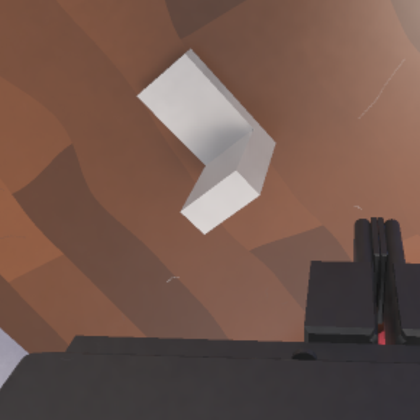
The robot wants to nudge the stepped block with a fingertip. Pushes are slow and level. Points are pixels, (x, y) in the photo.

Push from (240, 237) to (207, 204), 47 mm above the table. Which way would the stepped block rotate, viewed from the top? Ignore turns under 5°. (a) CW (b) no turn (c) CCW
a
